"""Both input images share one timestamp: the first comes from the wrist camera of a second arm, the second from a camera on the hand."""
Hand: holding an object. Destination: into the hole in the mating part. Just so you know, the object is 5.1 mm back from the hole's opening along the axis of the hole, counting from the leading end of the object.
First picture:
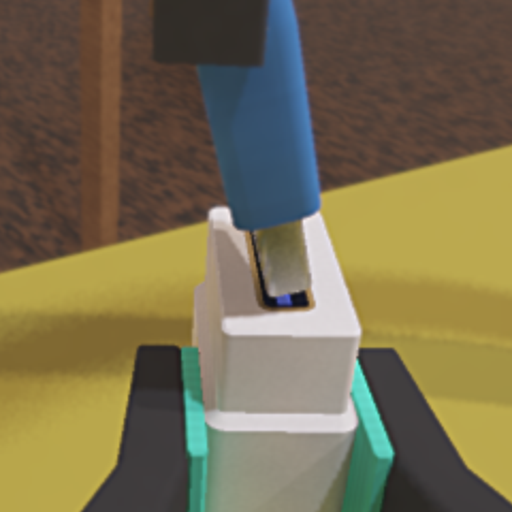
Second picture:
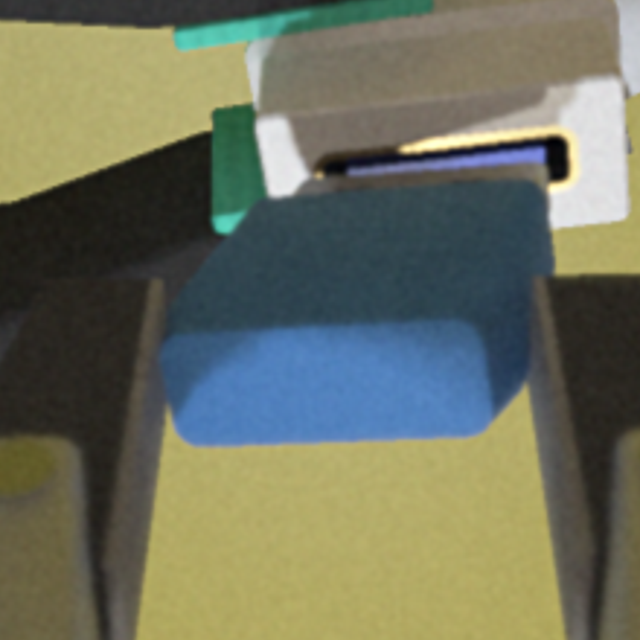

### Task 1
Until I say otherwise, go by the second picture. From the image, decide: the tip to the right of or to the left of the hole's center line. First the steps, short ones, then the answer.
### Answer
Tip at (423, 196), hole at (446, 171)
Gap along the axis ≈ 5.1 mm
Pushed straight in, it lands at (421, 166)
Its miss has a component of 25.1 px to the left
Scale that way ≈ 10.94 px/mm
Offset = 25.1 / 10.94 = 2.3 mm
Answer: left
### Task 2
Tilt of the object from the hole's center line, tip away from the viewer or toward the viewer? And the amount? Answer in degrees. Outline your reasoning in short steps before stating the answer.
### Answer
Tip at (423, 196)
30 mm back along its center line: (348, 338)
If it were straight, that would be at (441, 424)
The difference has a component of 80.3 px toward the viewer
At about 10.74 px/mm, that's 80.3 / 10.74 = 7.5 mm
Its tail end leans asin(7.5 / 30) = 14° that way, so its tip points away from the viewer
Answer: away, 14 degrees
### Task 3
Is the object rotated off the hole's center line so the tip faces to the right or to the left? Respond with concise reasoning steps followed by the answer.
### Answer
Tip at (423, 196)
30 mm back along its center line: (348, 338)
If it were straight, that would be at (441, 424)
The difference has a component of 83.6 px to the left
At about 13.91 px/mm, that's 83.6 / 13.91 = 6.0 mm
Its tail end leans asin(6.0 / 30) = 12° that way, so its tip points to the right
Answer: right
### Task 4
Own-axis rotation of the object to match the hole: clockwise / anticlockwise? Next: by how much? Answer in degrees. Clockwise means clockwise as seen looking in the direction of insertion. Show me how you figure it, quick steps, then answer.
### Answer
Across its tip, its midline runs from (301, 205) to (549, 187)
Matched to the hole, that would run from (300, 200) to (550, 193)
So it's rolled about 3° anticlockwise
Answer: clockwise, 3 degrees
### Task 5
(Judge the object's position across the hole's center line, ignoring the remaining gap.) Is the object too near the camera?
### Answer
Yes
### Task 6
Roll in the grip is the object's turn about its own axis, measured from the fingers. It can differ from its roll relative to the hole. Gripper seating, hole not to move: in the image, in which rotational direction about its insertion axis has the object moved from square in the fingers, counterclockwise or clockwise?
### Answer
Counterclockwise
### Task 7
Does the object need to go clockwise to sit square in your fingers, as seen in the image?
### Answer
Yes
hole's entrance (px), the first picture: (276, 262)
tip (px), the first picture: (275, 234)
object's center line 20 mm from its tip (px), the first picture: (248, 91)
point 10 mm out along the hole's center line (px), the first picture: (284, 190)
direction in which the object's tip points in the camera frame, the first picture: [0.25, 0.67, 0.70]
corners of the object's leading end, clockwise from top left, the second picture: (297, 178), (546, 159), (553, 216), (306, 233)
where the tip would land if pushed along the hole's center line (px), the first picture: (271, 271)
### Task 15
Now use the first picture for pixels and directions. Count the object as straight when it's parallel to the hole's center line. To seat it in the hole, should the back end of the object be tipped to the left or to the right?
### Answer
right
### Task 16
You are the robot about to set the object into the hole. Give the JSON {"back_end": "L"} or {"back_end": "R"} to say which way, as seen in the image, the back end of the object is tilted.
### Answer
{"back_end": "L"}
